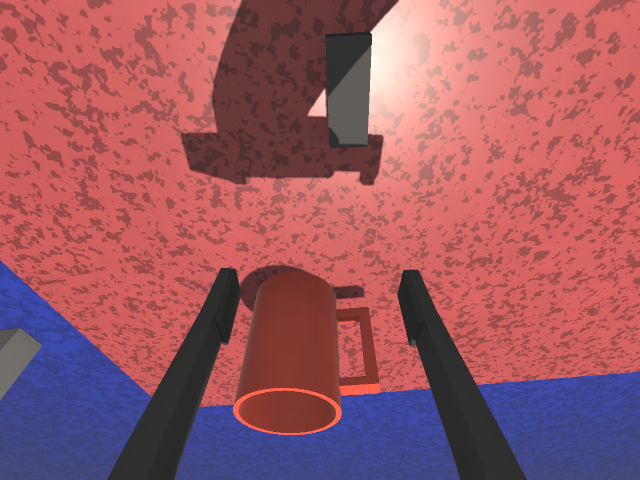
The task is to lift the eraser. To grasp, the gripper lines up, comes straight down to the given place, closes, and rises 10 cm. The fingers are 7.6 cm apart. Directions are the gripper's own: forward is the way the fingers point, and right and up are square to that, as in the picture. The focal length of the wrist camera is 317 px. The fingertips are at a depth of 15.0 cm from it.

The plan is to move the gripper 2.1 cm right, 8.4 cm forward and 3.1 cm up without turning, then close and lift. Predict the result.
It's held firmly, and lifts cleanly.
